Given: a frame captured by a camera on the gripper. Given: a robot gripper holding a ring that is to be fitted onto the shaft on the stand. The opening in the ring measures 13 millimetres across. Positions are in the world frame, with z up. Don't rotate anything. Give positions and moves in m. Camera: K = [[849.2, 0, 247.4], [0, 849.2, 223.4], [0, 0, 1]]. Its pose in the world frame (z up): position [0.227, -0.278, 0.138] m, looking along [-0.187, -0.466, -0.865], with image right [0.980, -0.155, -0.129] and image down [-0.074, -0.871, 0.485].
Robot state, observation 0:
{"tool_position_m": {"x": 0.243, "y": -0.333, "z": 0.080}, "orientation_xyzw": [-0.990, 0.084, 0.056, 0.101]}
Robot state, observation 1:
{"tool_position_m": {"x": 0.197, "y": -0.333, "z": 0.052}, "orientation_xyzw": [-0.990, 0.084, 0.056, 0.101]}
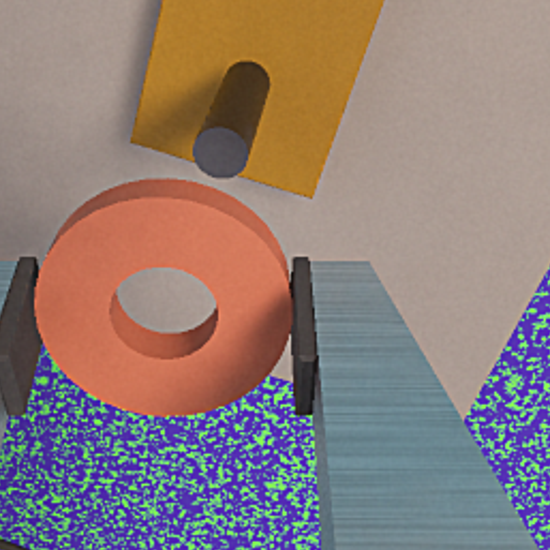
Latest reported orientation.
[-0.990, 0.084, 0.056, 0.101]
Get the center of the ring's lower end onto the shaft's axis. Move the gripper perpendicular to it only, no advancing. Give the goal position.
{"x": 0.197, "y": -0.334, "z": 0.052}
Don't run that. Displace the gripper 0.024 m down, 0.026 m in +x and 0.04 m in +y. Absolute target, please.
{"x": 0.223, "y": -0.293, "z": 0.028}
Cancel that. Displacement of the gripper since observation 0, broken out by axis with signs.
{"x": -0.046, "y": 0.000, "z": -0.028}
